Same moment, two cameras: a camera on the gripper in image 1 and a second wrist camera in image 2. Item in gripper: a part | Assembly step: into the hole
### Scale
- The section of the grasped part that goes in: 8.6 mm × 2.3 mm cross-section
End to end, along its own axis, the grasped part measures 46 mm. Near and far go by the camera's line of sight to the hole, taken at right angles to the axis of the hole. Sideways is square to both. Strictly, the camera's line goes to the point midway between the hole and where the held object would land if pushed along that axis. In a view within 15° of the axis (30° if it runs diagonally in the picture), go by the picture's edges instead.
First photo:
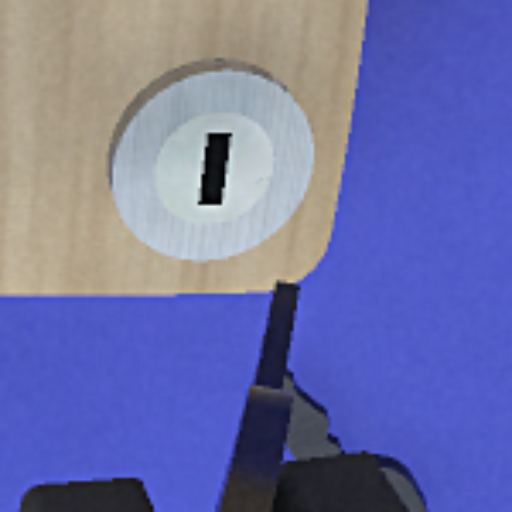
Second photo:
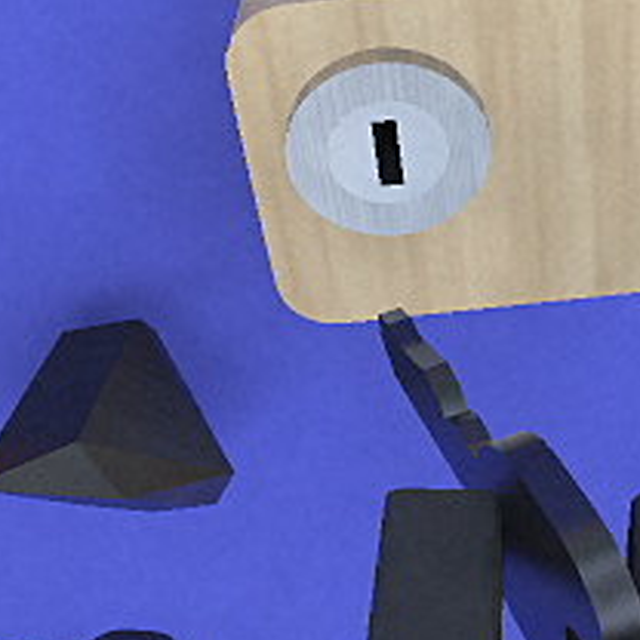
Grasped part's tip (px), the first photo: (281, 305)
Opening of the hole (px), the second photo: (387, 153)

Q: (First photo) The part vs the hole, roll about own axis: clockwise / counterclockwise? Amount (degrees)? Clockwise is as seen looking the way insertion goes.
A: Clockwise, 2°
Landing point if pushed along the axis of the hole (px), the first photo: (214, 167)
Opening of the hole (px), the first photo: (214, 169)
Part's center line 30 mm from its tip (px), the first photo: (239, 505)
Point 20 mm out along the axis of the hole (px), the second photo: (388, 257)

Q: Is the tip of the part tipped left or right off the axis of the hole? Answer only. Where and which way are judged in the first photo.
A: Right

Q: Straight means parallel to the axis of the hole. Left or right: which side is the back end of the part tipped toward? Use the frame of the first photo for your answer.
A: Left
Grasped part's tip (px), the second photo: (390, 321)
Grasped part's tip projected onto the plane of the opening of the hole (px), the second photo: (388, 154)
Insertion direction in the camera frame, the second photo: [-0.13, -0.67, 0.73]
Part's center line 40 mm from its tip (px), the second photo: (587, 628)

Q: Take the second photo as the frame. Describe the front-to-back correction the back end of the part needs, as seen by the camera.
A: Leaning away from the camera
